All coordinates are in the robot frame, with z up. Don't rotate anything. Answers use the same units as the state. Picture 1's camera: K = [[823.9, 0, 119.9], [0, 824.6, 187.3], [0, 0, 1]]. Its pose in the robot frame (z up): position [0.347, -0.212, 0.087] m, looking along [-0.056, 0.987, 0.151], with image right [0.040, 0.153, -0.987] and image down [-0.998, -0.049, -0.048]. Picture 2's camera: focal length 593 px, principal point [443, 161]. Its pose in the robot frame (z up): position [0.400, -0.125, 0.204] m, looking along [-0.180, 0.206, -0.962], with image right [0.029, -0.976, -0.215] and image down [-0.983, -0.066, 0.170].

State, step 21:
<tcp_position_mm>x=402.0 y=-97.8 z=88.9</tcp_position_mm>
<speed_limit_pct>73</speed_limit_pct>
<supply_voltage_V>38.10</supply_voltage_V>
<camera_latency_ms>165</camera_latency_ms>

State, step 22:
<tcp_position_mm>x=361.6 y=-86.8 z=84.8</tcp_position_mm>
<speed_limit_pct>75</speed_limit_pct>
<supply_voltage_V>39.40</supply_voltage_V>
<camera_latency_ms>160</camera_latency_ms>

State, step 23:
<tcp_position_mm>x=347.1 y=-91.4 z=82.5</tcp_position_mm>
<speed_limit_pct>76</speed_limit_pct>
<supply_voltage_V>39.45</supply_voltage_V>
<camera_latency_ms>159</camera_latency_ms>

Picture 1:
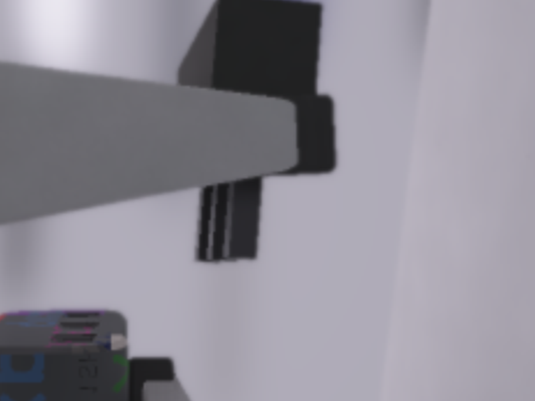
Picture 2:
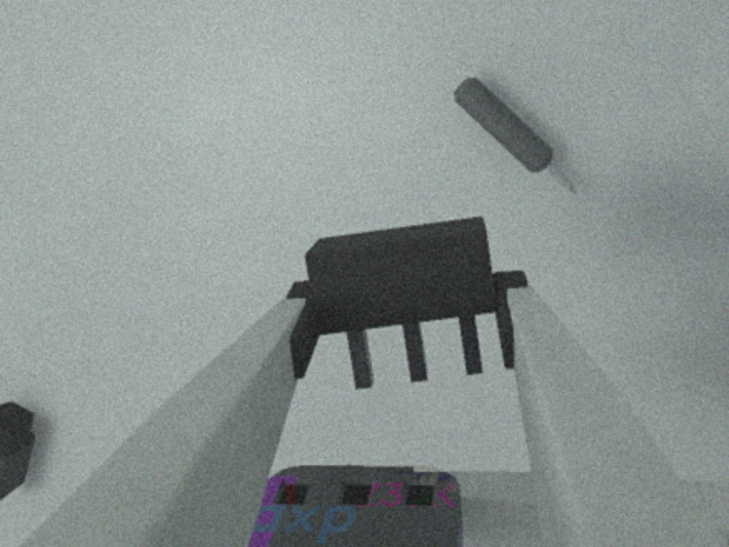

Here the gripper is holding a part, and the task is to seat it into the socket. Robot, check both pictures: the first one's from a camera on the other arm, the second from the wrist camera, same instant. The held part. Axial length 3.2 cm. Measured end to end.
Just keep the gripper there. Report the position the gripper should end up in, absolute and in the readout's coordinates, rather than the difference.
x=347.1 y=-91.4 z=82.5

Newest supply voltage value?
39.45 V
